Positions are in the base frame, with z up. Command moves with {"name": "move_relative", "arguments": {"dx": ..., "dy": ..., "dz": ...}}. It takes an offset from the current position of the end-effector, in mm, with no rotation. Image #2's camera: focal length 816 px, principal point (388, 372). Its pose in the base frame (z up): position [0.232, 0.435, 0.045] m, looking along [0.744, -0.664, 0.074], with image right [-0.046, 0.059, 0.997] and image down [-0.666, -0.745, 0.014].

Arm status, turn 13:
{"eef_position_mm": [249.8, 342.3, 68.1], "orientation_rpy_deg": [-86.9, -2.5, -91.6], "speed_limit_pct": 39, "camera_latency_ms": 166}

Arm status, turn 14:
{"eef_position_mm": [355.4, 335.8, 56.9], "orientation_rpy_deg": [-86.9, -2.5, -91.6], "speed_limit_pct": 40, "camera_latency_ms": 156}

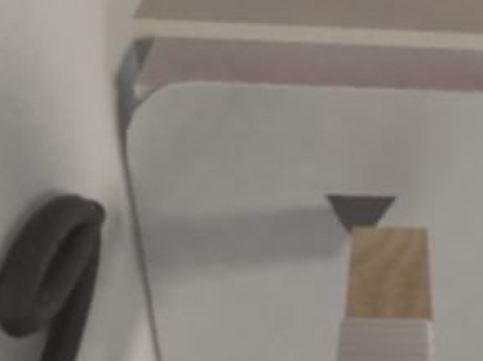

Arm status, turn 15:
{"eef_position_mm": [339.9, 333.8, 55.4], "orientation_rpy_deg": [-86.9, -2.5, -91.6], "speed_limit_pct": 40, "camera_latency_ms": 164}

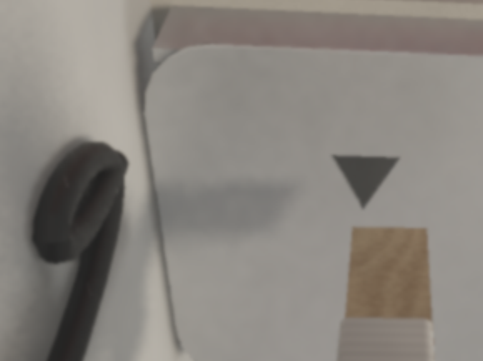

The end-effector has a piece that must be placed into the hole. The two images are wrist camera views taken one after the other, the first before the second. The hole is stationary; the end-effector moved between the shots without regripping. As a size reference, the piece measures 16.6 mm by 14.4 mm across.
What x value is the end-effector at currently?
339.9
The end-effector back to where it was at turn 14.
{"name": "move_relative", "arguments": {"dx": 15.5, "dy": 2.0, "dz": 1.5}}
